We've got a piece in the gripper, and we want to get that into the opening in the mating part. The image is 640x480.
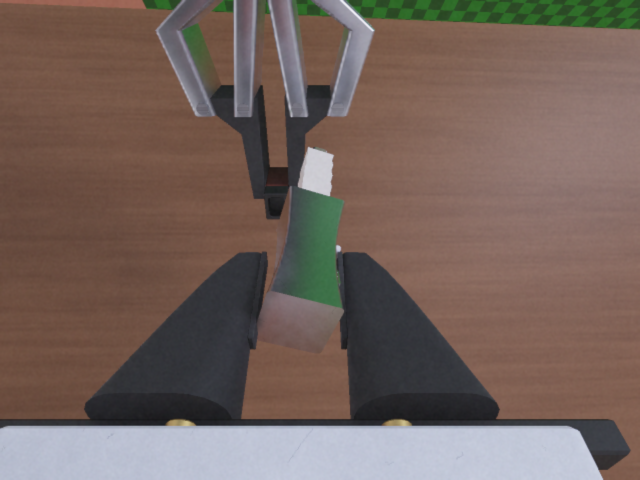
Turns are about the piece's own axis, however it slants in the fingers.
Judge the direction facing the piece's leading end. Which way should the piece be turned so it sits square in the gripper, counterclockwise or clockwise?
Clockwise

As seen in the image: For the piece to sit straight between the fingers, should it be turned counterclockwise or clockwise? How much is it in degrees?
17 deg counterclockwise

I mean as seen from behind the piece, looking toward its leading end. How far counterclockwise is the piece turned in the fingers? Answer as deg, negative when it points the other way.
-17
